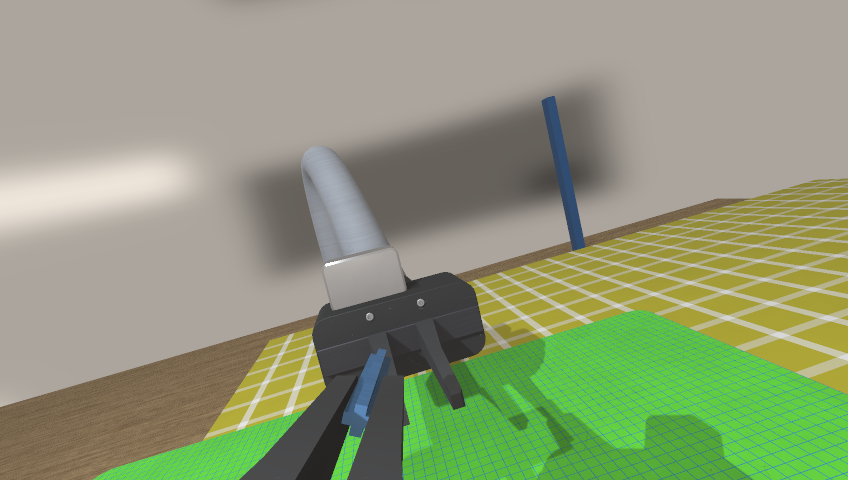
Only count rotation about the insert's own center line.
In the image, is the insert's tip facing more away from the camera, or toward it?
away
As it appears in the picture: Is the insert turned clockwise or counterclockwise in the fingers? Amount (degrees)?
clockwise, 13 degrees
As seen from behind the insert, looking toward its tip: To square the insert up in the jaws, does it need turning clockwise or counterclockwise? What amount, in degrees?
counterclockwise, 13 degrees
